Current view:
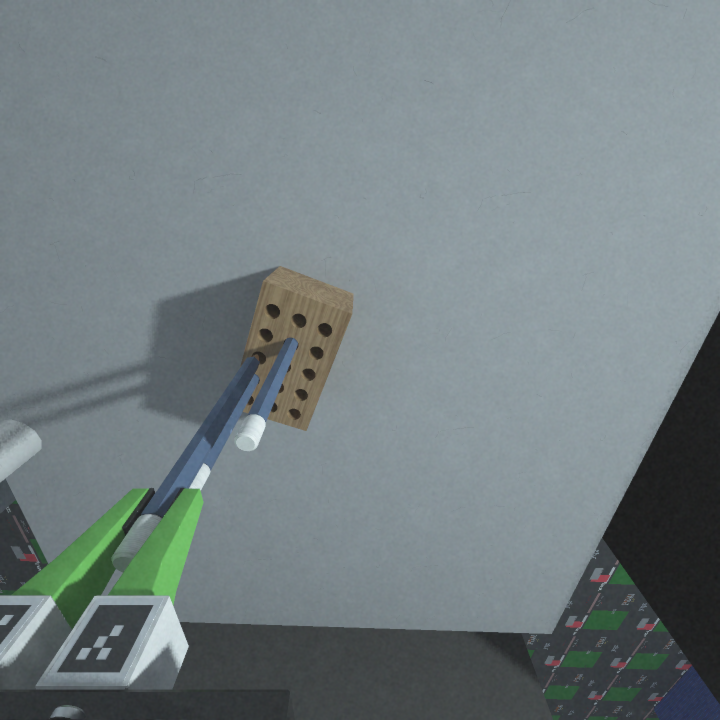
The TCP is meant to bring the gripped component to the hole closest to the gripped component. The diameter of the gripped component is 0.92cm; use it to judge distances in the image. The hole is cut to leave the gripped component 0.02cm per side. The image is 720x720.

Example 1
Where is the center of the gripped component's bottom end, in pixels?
(257, 354)
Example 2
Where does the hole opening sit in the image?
(258, 358)
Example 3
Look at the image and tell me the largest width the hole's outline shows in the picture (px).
15 px
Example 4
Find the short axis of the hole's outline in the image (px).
13 px
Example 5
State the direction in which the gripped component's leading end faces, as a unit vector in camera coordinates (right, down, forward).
[-0.01, -0.43, 0.90]
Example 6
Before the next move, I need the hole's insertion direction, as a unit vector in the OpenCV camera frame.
[0.00, -0.43, 0.90]
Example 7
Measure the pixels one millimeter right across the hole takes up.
1.5
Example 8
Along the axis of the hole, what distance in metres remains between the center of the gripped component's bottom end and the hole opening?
0.001 m
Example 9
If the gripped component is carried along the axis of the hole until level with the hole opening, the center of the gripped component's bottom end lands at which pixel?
(258, 353)
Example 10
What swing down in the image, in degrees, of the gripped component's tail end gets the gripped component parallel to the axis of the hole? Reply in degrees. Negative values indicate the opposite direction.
0
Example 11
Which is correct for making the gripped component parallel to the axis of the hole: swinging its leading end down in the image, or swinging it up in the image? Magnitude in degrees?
0°
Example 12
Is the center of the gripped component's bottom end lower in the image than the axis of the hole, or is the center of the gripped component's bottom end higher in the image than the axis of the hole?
higher
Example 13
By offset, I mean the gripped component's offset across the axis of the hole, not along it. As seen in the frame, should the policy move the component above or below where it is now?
Below
